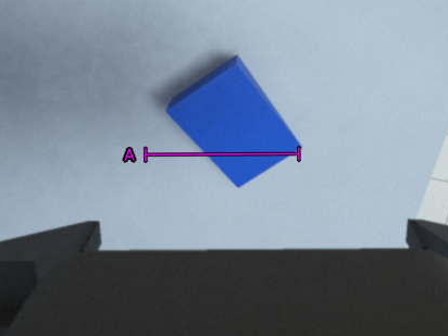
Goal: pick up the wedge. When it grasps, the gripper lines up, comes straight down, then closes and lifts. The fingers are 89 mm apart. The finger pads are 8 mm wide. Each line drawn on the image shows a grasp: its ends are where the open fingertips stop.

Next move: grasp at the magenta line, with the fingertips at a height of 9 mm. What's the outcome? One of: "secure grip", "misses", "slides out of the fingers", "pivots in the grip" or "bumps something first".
slides out of the fingers
